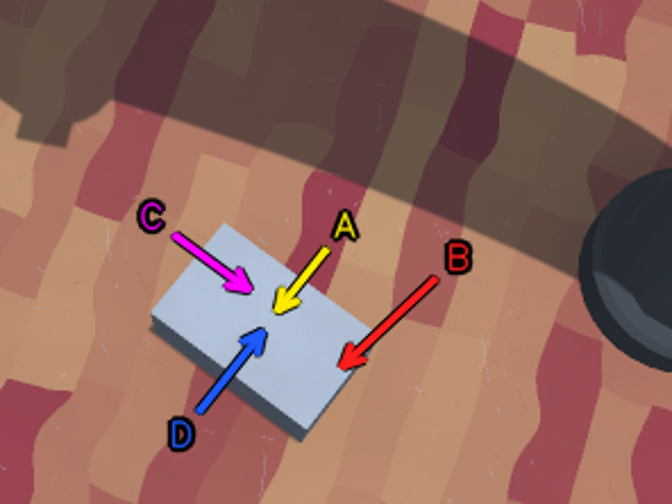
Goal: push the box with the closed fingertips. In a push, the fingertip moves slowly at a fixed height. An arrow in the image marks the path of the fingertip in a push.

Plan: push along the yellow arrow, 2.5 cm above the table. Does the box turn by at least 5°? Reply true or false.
false
